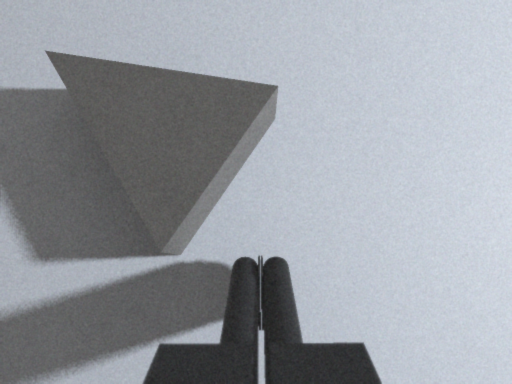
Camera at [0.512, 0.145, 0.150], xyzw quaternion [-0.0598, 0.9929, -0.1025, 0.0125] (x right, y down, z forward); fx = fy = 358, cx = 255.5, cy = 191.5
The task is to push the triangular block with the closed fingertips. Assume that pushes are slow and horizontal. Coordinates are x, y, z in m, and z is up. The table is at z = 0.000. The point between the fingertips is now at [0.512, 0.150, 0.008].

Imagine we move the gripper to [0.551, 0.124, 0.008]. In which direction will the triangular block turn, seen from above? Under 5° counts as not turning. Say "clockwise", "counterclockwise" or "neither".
clockwise

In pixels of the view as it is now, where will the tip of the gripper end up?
[171, 202]
